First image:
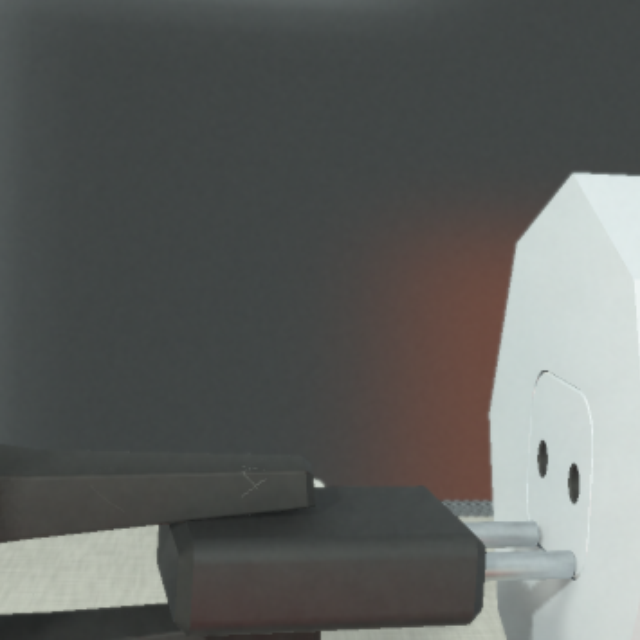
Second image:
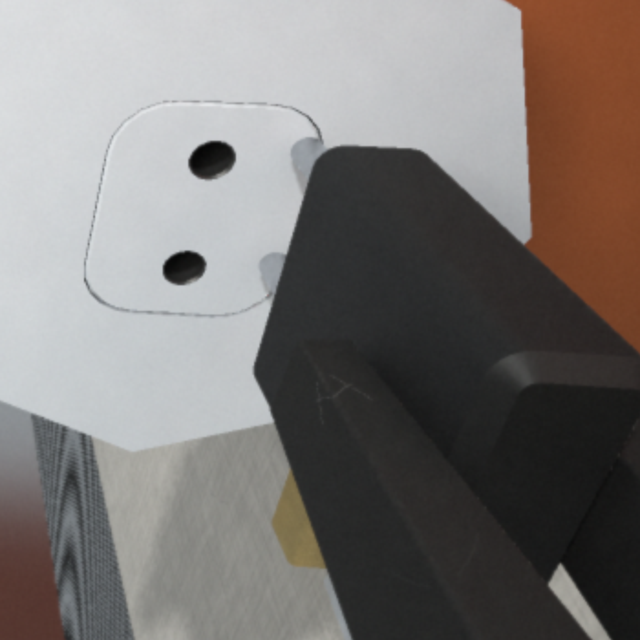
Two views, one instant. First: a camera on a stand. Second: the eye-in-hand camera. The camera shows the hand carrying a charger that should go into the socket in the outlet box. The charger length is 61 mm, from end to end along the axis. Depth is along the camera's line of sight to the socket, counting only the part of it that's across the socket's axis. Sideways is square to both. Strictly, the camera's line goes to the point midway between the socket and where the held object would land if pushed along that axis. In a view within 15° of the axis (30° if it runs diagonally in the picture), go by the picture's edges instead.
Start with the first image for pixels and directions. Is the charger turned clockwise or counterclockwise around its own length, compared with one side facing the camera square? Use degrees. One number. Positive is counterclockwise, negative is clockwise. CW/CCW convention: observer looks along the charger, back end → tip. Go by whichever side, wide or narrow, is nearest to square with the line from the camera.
-15

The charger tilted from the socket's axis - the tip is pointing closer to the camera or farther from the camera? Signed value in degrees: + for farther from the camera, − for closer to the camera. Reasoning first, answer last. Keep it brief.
If it were straight, the charger would be seen about 74° from end-on
It's seen about 72° from end-on
Its back end leans 74 - 72 = 2° closer to the camera, so its tip points farther from the camera
Answer: 2

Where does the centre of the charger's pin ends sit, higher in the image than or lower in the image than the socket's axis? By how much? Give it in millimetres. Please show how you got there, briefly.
Tip at (554,548), socket at (557,470)
Gap along the axis ≈ 0.7 mm
Pushed straight in, it lands at (557,548)
Its miss has a component of 77.7 px down in the image
Scale that way ≈ 6.22 px/mm
Offset = 77.7 / 6.22 = 12.5 mm
Answer: lower, 12.5 mm
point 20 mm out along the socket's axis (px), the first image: (437,471)
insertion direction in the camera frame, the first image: [0.95, 0.04, 0.30]
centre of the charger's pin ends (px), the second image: (288,208)
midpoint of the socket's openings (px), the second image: (197,216)
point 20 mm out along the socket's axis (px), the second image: (237,296)
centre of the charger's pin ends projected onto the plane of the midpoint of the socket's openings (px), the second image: (286,205)
